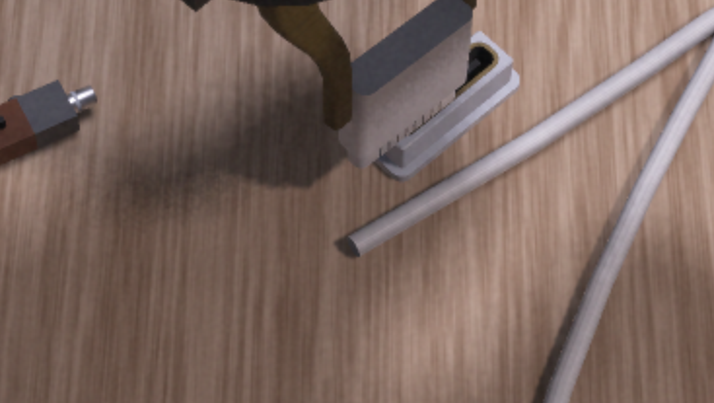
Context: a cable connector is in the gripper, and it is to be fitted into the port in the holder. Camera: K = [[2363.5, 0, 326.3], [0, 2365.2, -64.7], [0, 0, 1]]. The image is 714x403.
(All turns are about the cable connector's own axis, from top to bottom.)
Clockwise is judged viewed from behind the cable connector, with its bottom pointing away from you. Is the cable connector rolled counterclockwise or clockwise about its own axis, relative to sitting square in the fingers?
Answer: Clockwise

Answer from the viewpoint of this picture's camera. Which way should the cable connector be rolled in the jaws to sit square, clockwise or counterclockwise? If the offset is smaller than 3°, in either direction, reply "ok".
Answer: Counterclockwise
